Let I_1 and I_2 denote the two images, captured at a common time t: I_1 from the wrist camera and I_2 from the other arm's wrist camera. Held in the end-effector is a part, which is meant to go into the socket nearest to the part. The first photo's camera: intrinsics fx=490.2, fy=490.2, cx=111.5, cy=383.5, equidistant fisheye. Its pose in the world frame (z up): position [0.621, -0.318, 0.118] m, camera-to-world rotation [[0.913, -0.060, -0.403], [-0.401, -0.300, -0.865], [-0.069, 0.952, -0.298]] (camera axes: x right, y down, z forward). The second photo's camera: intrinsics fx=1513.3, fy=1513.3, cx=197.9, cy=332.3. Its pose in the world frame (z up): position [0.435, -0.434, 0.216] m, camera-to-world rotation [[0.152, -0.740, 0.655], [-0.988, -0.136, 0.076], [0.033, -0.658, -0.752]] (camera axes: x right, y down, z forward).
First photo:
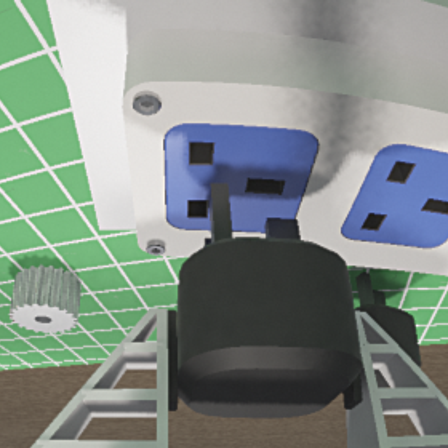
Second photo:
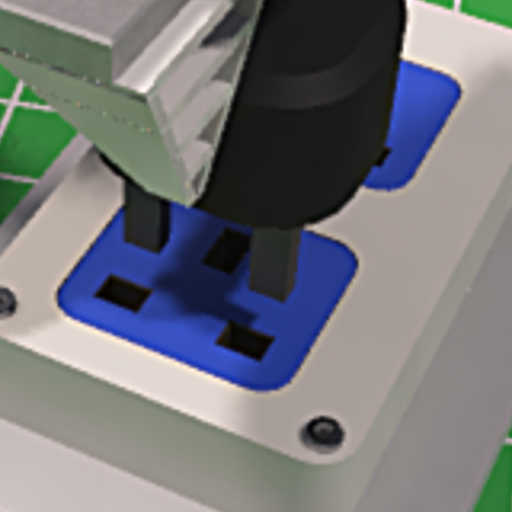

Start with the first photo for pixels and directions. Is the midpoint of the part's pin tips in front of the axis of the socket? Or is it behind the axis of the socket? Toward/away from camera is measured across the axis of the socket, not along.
behind

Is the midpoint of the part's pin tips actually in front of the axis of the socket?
no

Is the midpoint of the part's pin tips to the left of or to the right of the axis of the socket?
right

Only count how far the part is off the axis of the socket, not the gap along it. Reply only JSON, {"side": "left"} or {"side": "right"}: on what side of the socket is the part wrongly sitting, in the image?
{"side": "right"}
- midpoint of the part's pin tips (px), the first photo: (251, 220)
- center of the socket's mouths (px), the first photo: (236, 184)
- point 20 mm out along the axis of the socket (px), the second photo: (214, 191)
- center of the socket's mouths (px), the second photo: (209, 278)
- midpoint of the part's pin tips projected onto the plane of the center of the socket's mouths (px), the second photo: (231, 270)
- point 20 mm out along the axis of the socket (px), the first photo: (241, 248)
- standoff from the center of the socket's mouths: 9 mm

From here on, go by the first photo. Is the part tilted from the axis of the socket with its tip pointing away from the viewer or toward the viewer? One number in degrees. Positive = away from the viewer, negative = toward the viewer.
0
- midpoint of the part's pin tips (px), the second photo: (234, 229)
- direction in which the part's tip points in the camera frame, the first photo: [0.05, -0.95, 0.31]
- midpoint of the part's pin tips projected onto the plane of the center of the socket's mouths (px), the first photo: (248, 191)
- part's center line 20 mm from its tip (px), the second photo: (241, 135)
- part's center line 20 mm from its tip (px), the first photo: (258, 289)
